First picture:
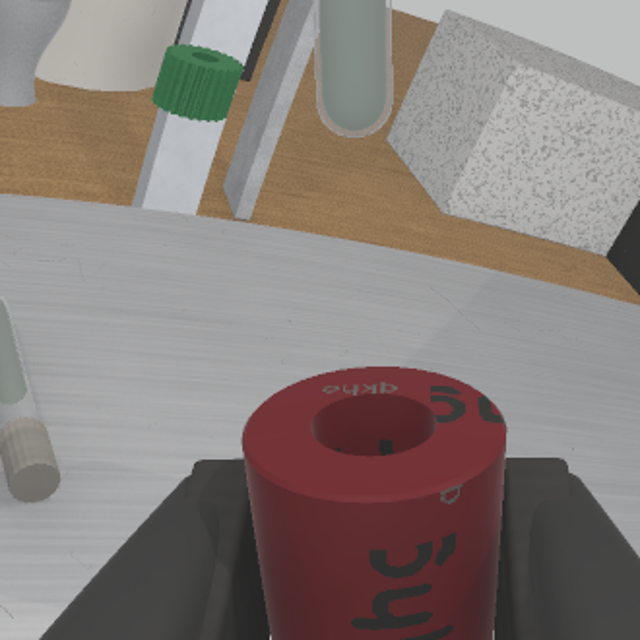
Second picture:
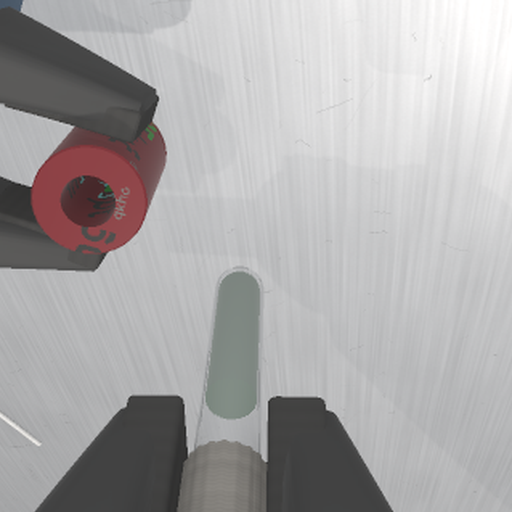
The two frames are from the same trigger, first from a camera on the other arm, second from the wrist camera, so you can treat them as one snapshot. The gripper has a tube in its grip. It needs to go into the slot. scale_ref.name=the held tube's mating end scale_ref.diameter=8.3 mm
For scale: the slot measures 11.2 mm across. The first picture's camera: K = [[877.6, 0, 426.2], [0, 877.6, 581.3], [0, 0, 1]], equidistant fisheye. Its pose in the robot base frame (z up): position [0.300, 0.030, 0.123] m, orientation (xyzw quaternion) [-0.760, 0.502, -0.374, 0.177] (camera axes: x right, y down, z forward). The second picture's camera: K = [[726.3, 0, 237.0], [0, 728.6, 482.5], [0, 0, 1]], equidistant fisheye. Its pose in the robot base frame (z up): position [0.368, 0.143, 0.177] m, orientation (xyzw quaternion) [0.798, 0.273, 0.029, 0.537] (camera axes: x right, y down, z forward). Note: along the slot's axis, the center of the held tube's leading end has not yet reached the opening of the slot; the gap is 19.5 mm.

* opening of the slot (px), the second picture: [87, 201]
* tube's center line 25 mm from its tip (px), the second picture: [234, 358]
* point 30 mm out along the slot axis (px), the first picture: [363, 81]
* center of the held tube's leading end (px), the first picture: [355, 136]
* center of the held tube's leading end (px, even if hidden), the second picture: [240, 279]
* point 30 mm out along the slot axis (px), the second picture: [49, 270]

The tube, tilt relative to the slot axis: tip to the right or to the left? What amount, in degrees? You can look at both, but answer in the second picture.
0°
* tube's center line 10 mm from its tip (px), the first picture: [353, 50]
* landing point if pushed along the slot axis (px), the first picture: [360, 294]
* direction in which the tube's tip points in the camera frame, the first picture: [0.00, 0.76, 0.65]

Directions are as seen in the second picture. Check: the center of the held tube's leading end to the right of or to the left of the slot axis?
right

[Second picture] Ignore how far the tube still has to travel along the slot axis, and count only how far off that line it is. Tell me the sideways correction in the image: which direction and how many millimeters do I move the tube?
Left, 31 mm

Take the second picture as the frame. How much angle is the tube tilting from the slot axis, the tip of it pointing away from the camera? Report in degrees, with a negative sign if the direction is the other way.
0
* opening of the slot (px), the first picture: [373, 422]
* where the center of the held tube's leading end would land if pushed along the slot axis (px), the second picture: [243, 234]
